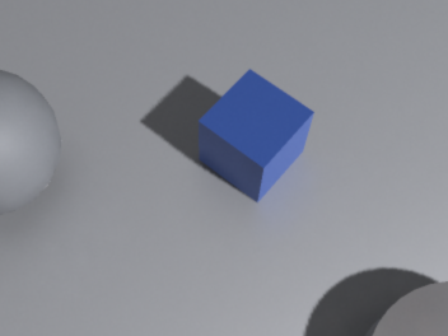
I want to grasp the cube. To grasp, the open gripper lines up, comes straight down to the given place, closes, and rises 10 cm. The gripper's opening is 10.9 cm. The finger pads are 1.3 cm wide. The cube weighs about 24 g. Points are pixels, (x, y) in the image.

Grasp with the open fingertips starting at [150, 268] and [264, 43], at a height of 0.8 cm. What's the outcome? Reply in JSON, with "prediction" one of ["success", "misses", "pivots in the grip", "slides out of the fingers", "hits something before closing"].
{"prediction": "success"}
